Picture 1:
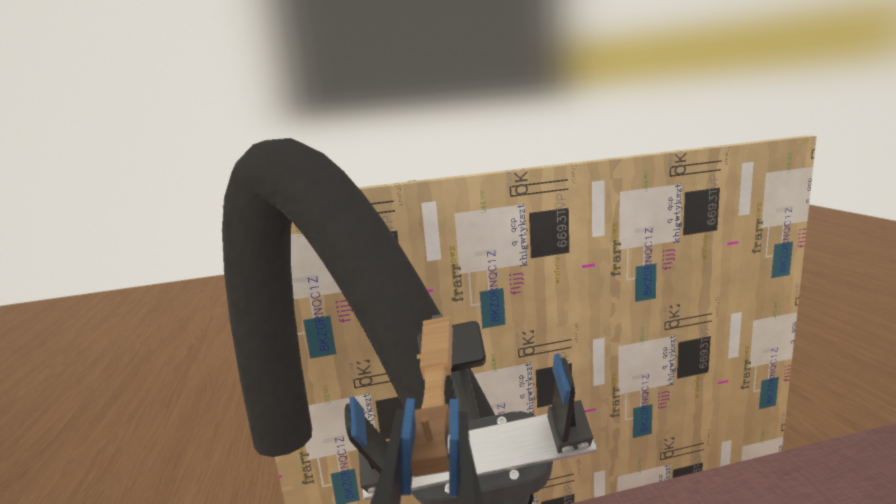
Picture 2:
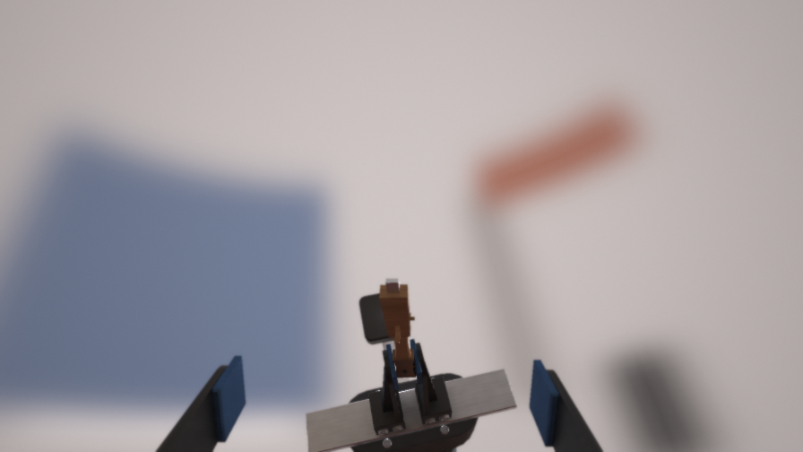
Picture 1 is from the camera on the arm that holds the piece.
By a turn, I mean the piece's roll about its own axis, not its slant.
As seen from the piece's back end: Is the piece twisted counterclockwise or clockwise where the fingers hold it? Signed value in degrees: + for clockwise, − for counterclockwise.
-13
